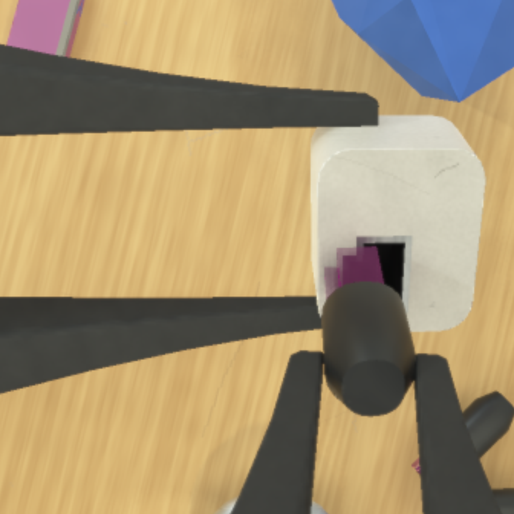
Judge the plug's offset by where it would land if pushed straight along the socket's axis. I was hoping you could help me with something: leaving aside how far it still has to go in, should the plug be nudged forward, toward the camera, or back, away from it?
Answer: back
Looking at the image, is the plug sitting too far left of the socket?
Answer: Yes
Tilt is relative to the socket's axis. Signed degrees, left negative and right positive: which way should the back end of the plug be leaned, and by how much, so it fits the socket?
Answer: +2°
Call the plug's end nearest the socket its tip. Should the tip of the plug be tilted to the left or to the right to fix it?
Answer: The tip should be tilted to the left.
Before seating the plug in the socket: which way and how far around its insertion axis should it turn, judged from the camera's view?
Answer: clockwise 3°
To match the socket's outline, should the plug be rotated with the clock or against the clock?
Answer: with
